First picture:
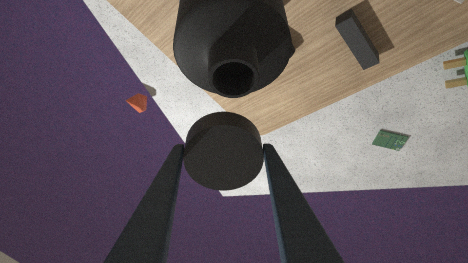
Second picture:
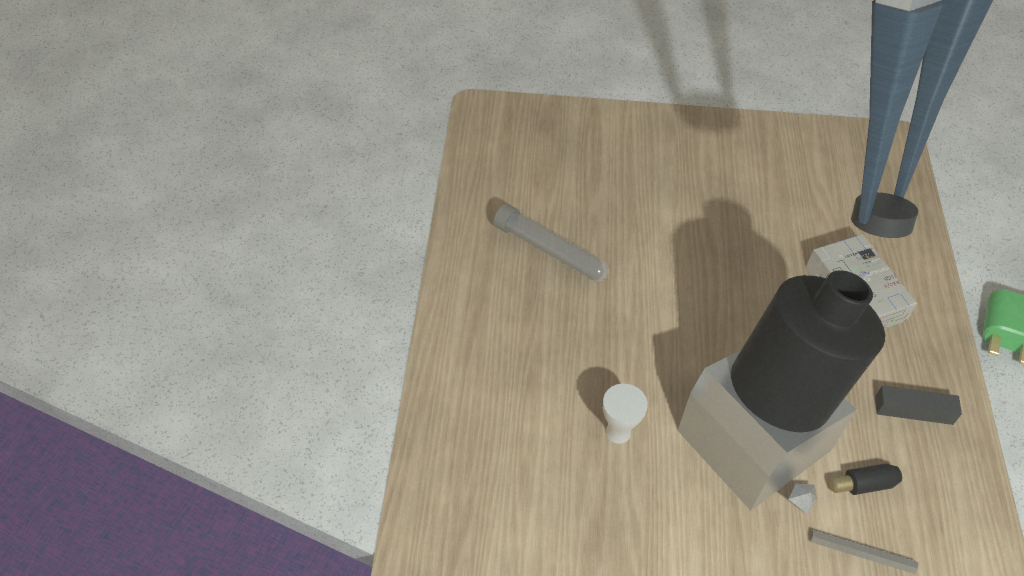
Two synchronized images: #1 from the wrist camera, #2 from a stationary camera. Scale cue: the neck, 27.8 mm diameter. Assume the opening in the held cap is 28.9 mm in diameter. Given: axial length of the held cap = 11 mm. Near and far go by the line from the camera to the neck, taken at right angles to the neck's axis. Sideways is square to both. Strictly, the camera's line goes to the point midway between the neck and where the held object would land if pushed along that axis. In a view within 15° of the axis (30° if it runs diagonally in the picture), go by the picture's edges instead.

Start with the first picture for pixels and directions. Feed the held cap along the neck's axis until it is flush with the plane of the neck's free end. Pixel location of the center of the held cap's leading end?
(223,73)
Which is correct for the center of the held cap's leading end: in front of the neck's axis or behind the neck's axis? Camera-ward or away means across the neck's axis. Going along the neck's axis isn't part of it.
In front
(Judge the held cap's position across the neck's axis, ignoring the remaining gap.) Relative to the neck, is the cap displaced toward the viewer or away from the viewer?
Toward the viewer
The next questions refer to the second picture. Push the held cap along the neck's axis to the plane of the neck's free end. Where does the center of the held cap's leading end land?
(840,285)
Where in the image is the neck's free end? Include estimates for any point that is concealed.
(850,286)
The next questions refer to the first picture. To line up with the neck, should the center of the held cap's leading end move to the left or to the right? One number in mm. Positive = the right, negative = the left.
5
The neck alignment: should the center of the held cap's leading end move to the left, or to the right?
Right
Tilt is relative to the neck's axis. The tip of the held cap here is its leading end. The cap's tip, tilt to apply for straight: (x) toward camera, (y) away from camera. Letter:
x
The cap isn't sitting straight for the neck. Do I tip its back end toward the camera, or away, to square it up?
Away
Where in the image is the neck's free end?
(233,79)
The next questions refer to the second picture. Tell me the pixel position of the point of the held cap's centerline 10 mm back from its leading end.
(886,207)
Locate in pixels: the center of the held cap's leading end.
(881,223)
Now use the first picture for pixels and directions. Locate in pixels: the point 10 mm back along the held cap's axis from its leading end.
(223,158)
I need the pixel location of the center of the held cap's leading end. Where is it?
(223,144)
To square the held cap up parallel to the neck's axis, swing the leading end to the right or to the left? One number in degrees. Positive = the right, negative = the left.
0
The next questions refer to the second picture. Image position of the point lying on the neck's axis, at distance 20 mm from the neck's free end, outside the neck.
(867,261)
